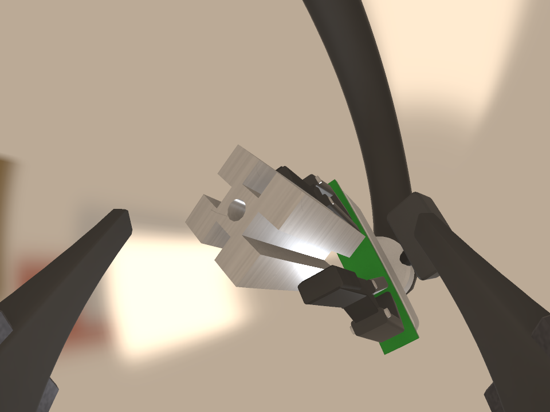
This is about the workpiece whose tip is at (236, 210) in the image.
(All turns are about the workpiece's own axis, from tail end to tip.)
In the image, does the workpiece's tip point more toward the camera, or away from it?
Toward

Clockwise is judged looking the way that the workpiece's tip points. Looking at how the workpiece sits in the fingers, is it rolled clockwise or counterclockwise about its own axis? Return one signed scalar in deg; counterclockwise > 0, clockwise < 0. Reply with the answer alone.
-23

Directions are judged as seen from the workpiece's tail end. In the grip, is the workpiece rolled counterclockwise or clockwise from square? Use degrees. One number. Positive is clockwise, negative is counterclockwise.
+23
